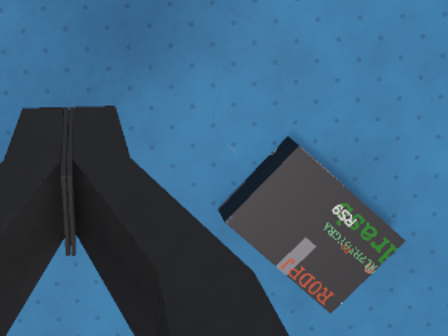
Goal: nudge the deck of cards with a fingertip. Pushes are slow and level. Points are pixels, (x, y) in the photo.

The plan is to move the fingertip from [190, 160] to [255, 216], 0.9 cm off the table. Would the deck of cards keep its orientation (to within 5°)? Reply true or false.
false
